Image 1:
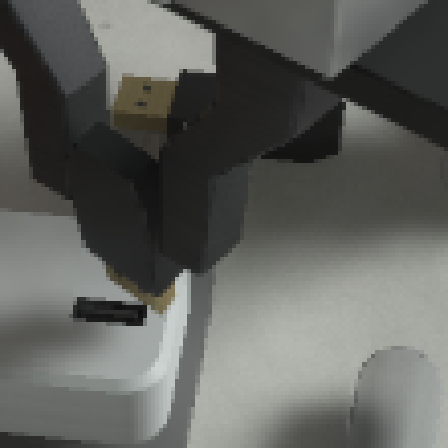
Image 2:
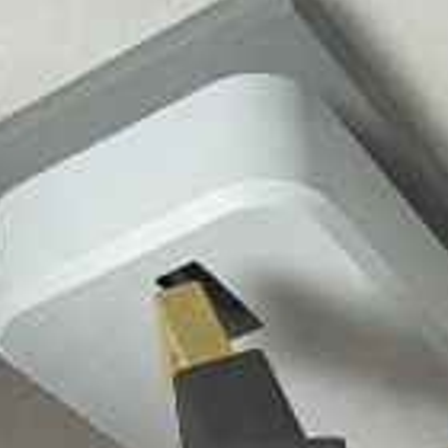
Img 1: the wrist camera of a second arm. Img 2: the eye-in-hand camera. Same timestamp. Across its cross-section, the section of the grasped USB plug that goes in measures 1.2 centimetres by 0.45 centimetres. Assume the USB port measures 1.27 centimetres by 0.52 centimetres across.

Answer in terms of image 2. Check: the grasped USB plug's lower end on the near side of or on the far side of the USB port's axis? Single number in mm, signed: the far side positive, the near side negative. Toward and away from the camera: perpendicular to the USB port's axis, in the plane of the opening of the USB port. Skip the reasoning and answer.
-5
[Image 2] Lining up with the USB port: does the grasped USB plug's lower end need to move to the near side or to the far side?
far side
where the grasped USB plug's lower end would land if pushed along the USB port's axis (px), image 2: (179, 271)
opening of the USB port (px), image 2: (210, 303)
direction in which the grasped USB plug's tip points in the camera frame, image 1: [0.05, 0.48, 0.87]
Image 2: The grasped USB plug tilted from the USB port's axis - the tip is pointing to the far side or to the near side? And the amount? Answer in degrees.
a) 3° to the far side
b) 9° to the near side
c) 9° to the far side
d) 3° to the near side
c
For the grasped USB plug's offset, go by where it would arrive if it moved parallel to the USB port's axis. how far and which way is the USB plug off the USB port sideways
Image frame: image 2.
3 mm left
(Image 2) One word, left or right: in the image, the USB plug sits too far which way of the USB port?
left
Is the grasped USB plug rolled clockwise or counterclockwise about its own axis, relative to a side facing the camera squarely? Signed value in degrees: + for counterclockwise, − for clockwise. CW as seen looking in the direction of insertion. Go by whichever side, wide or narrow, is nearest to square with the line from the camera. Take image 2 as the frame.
-13
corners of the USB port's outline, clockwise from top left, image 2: (152, 280), (196, 259), (266, 325), (224, 344)
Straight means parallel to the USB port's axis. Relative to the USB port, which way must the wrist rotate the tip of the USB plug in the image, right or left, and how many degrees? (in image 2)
Right, 16 degrees
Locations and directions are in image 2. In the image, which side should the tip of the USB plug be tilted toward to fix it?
Right
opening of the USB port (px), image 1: (109, 311)
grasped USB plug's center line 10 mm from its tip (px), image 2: (215, 404)
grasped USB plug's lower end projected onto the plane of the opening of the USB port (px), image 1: (142, 316)
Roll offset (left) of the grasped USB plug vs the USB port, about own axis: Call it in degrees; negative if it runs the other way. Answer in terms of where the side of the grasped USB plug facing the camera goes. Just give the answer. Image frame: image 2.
-31
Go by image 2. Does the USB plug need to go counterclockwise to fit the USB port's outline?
Yes
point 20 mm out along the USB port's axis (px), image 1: (106, 230)
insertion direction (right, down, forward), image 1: [-0.01, 0.73, 0.68]
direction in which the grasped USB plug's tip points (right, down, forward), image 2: [-0.33, -0.71, 0.62]
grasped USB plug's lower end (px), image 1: (141, 287)
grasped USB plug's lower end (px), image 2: (181, 332)
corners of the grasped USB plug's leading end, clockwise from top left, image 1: (123, 258), (177, 296), (160, 316), (106, 277)
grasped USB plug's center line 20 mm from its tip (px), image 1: (131, 234)
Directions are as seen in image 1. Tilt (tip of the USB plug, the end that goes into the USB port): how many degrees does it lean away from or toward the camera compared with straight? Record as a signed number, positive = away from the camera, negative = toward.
18°
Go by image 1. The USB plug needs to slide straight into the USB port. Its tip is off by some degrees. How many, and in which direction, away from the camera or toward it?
18 degrees, away from the camera.
